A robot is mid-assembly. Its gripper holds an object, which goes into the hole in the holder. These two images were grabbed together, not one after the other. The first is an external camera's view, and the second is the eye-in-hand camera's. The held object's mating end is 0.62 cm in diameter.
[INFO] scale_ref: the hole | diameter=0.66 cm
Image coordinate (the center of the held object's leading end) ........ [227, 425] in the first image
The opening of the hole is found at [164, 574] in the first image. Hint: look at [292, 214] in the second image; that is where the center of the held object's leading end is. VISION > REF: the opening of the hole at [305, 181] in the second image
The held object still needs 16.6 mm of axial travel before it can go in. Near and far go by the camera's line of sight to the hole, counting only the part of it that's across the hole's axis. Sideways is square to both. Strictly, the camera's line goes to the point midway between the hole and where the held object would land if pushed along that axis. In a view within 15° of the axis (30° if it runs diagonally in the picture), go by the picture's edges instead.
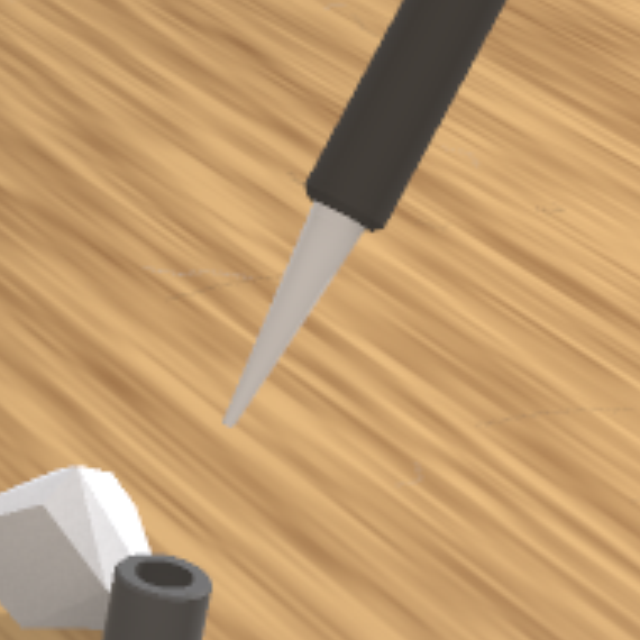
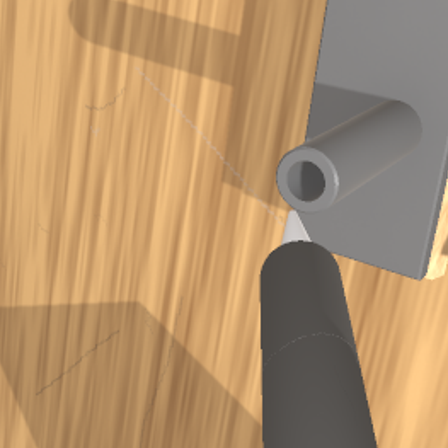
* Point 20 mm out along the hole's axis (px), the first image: [195, 404]
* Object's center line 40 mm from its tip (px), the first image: [406, 90]
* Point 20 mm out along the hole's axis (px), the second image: [247, 216]
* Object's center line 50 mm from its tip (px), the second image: [309, 361]
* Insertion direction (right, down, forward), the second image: [0.45, -0.32, 0.83]
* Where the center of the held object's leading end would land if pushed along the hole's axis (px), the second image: [338, 185]
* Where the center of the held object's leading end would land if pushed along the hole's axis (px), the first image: [200, 564]
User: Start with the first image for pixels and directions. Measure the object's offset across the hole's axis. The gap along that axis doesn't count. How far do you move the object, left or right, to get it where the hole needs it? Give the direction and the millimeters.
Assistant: 3.7 mm left
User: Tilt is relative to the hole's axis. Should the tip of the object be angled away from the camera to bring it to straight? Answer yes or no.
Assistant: yes
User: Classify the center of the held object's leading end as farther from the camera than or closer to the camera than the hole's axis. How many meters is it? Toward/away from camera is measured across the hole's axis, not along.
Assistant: Farther, 0.0041 m
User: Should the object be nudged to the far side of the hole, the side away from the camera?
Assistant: No
